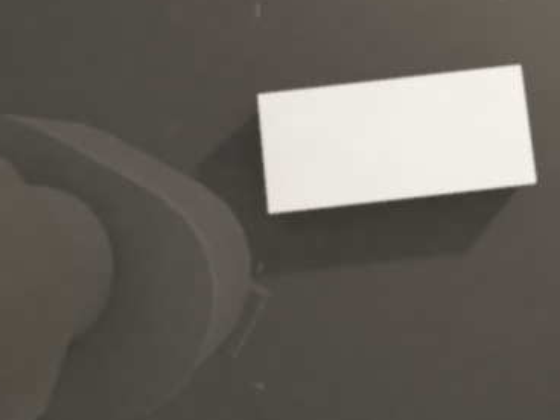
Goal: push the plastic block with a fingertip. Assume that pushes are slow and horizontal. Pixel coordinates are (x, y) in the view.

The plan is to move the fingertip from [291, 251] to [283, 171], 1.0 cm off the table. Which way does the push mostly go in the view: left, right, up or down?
up

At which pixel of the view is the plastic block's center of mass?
[395, 139]

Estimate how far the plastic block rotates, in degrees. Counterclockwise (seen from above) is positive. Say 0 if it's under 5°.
-16
